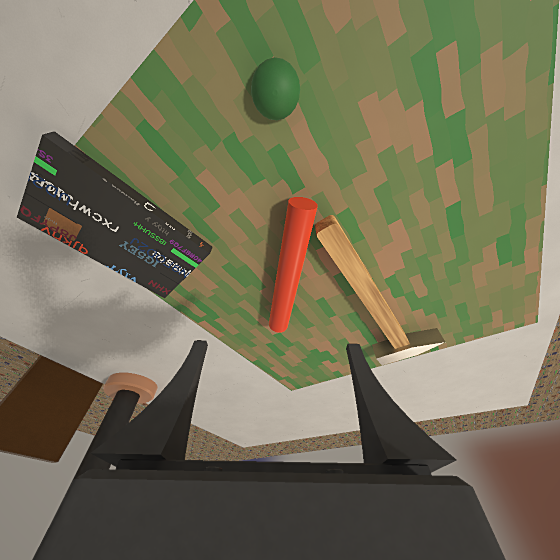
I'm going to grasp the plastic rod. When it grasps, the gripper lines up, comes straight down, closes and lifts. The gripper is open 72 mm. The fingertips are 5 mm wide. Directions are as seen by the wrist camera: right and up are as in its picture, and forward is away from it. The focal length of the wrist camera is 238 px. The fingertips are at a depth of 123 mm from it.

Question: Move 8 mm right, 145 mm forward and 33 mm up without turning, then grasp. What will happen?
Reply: It's held firmly, and lifts cleanly.

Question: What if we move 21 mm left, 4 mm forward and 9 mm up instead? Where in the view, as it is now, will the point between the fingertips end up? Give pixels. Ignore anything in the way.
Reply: (236, 326)

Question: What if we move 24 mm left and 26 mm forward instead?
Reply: (239, 332)
